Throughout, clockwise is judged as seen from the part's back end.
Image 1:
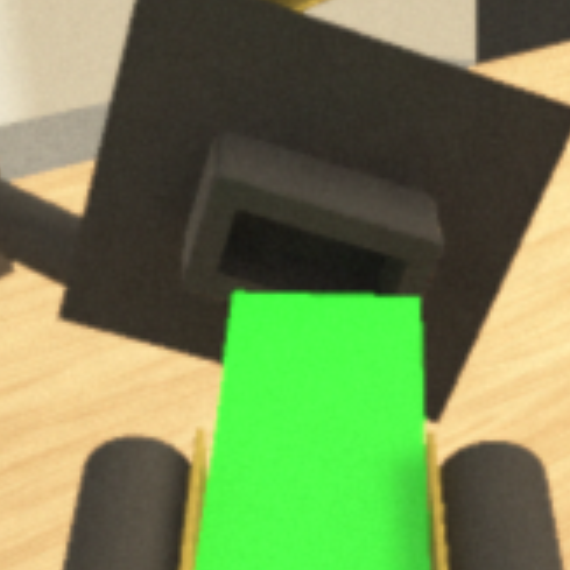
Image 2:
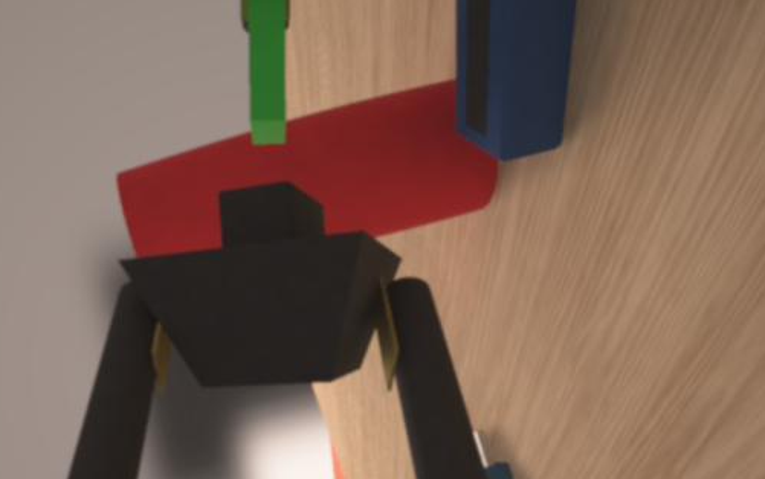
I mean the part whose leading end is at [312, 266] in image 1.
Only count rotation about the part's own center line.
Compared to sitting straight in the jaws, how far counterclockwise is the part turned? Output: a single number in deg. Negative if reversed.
18
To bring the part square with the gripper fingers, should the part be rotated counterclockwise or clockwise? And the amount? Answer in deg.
18° clockwise
